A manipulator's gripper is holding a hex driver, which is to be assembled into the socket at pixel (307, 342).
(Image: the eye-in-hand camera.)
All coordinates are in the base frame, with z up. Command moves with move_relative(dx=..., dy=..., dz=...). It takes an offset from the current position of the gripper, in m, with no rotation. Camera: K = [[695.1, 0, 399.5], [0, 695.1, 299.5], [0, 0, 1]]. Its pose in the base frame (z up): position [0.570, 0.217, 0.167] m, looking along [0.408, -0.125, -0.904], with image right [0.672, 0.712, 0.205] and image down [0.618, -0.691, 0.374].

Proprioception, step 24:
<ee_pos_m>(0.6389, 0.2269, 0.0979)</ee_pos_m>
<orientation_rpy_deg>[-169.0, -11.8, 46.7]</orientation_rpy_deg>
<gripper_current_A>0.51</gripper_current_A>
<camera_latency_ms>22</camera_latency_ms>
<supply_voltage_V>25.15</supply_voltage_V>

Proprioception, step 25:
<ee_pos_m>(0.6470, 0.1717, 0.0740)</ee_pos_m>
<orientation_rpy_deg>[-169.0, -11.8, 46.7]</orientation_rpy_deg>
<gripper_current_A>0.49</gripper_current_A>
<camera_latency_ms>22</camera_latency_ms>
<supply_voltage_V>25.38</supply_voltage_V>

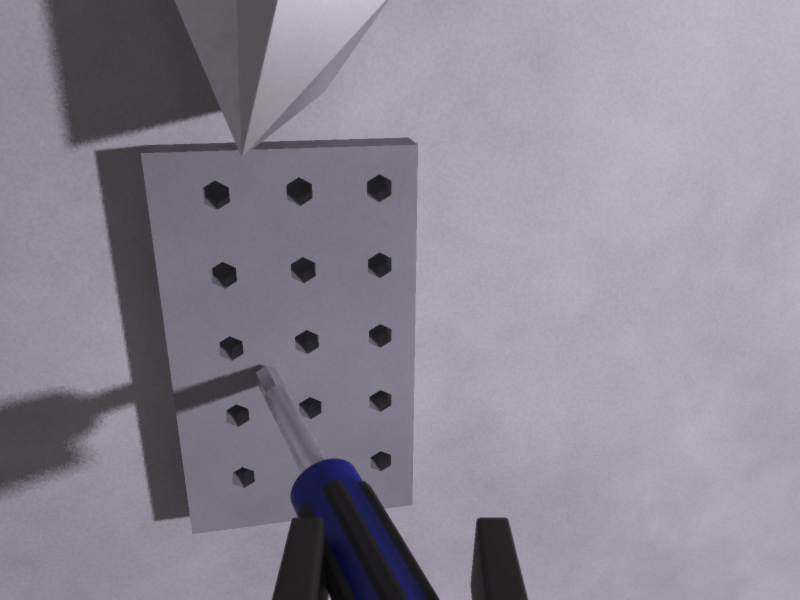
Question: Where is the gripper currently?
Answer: (0.6470, 0.1717, 0.0740)
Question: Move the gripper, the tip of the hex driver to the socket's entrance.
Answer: move_relative(dx=0.0018, dy=0.0130, dz=-0.0007)
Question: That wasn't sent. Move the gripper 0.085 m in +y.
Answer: move_relative(dx=0.0000, dy=0.0850, dz=0.0000)
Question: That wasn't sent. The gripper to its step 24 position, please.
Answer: move_relative(dx=-0.0081, dy=0.0552, dz=0.0239)
